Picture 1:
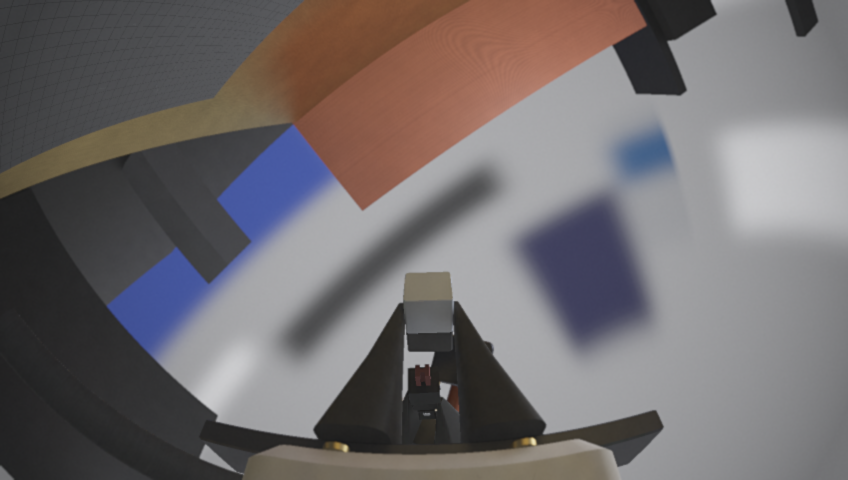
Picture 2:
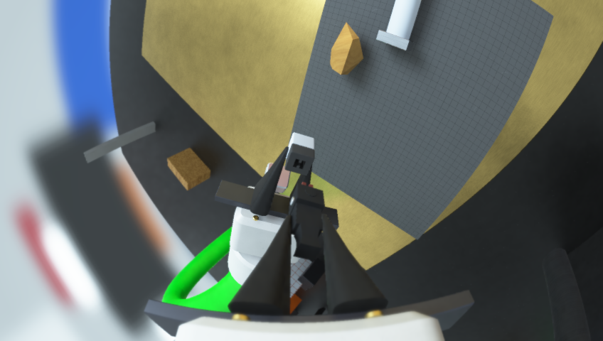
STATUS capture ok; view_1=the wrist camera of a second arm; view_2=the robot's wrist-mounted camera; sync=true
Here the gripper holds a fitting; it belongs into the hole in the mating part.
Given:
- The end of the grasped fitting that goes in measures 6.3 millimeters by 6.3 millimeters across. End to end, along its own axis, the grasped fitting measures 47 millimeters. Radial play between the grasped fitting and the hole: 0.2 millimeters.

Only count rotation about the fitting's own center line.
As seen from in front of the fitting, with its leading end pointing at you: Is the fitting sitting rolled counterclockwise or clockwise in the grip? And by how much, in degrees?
Counterclockwise, 23 degrees
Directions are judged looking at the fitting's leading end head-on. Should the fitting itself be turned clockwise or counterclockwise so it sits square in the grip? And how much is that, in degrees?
Clockwise, 23 degrees
